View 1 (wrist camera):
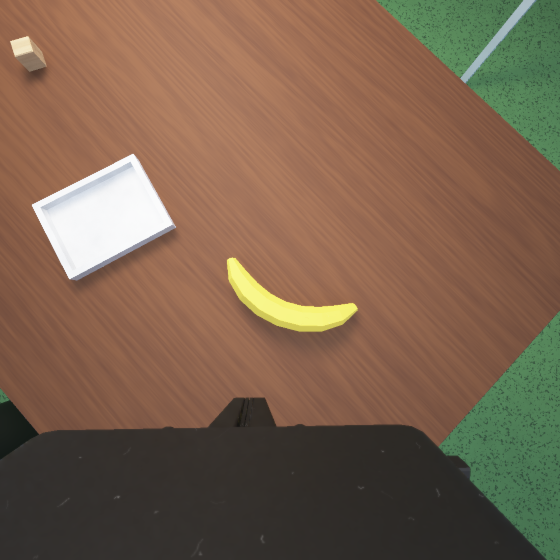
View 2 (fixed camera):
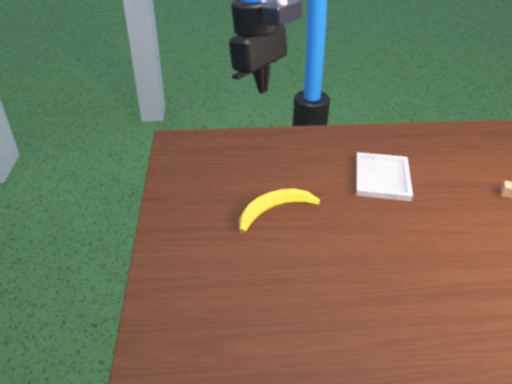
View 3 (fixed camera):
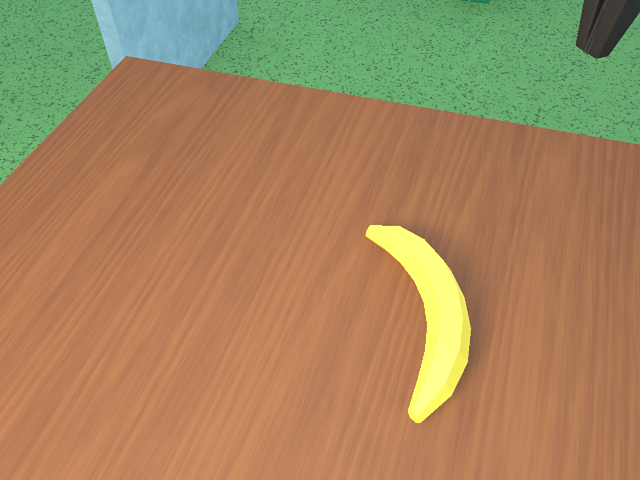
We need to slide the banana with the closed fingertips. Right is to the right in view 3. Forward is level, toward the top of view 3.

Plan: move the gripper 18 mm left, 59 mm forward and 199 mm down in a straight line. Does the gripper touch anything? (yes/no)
no
